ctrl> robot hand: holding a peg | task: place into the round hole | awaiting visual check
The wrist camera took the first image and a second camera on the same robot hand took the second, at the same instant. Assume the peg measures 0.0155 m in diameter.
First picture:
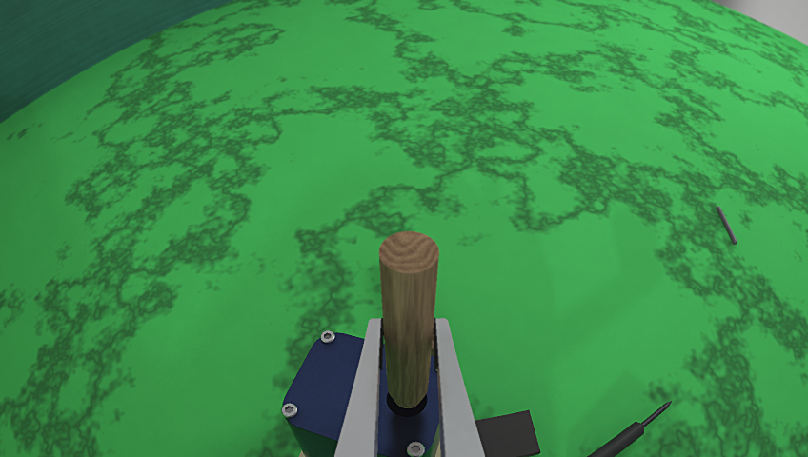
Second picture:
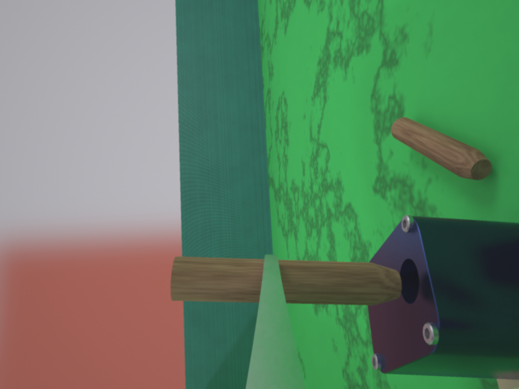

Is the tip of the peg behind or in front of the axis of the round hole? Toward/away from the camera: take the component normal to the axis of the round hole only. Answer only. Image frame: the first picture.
in front
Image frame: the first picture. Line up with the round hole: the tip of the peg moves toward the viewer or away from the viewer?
away
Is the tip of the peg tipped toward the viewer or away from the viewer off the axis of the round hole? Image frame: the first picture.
away
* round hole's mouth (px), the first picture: [406, 399]
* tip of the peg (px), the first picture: [407, 397]
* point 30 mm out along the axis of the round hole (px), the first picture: [407, 359]
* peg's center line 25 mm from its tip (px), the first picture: [408, 365]
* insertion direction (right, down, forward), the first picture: [0.00, 0.77, 0.63]
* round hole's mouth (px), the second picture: [408, 280]
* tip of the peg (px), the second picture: [395, 284]
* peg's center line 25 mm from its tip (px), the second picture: [329, 282]
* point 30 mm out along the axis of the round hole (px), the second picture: [330, 276]
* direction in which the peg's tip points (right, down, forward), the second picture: [1.00, 0.04, 0.07]
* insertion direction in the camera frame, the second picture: [1.00, 0.07, 0.05]
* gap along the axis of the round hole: 5.9 mm
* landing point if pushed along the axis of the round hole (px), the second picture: [410, 285]
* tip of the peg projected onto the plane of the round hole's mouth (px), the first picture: [407, 403]
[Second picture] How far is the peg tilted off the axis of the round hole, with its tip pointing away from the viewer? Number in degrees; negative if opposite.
1
